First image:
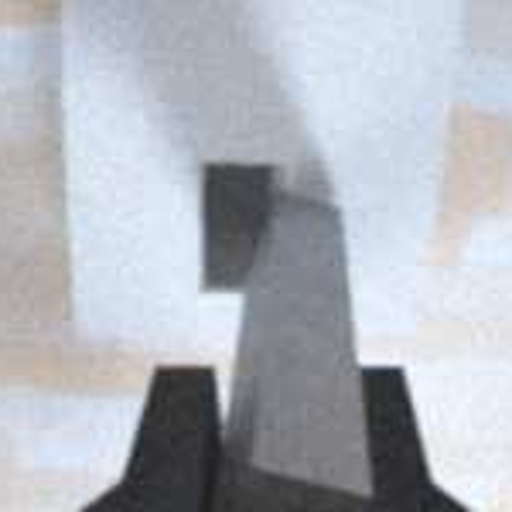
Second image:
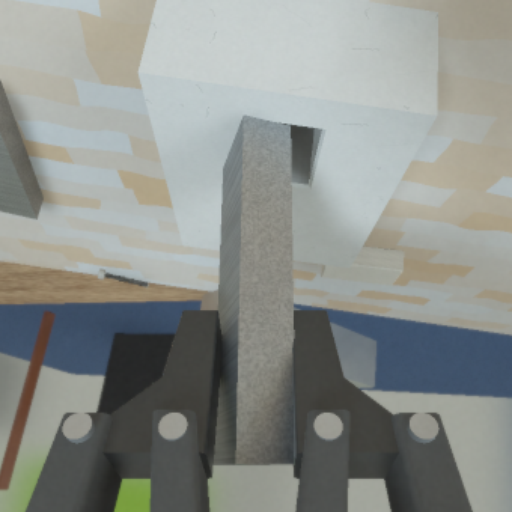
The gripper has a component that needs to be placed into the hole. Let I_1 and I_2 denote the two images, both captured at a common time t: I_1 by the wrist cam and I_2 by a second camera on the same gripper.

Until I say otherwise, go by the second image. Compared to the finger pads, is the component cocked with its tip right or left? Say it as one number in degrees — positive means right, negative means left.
0
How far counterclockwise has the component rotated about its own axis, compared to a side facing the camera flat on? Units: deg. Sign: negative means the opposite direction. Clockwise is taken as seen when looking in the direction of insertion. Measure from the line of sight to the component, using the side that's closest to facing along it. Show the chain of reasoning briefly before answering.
Across its tip, its midline runs from (232, 143) to (276, 152)
Square to the camera, that would run from (231, 147) to (277, 148)
So it's rolled about 16° clockwise
Answer: -16
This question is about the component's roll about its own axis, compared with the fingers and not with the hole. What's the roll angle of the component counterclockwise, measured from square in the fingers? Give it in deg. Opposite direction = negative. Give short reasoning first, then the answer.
Across its tip, its midline runs from (232, 143) to (276, 152)
Square in the fingers, that would run from (231, 148) to (277, 148)
So it's rolled about 18° clockwise
Answer: -18
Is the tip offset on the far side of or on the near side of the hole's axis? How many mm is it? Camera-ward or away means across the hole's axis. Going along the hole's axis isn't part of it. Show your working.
The second image: tip at (254, 148), hole at (287, 158)
The first image: tip at (291, 250), hole at (243, 228)
Let g be the gap along the axis, d the offset away from the second image's camera, and s the offset to the right in the second image
s ≈ -8.1 mm
In the second image it looks -1.2 mm out along the axis: 0.8 g + 0.59 d + 0.02 s = -1.2
In the first image it looks 4.7 mm out along the axis: 0.37 g - 0.92 d - 0.16 s = 4.7
Solving: g = 1.1 mm, d = -3.3 mm
Answer: 3.3 mm to the near side
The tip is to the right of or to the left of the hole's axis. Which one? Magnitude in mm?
8.1 mm left
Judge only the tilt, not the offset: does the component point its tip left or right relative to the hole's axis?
Left
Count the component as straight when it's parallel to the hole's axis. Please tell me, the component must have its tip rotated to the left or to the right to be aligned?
To the right.
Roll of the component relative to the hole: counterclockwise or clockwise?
Clockwise
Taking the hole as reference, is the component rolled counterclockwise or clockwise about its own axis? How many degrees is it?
15° clockwise
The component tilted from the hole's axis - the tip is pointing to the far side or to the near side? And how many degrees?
1° to the far side
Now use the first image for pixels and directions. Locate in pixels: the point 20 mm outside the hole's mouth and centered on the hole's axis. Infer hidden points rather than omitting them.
(250, 279)
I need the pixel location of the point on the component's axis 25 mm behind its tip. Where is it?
(288, 322)
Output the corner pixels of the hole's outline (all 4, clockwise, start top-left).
(204, 163), (288, 165), (280, 289), (202, 289)
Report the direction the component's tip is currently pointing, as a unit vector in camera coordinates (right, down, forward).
[0.00, -0.53, 0.85]
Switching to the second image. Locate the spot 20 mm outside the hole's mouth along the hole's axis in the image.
(278, 231)
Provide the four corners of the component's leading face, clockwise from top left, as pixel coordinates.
(243, 114), (290, 125), (264, 176), (223, 167)
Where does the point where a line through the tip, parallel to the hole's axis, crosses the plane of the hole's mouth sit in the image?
(255, 144)
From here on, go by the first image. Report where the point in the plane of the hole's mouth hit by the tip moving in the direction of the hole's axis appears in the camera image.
(291, 248)
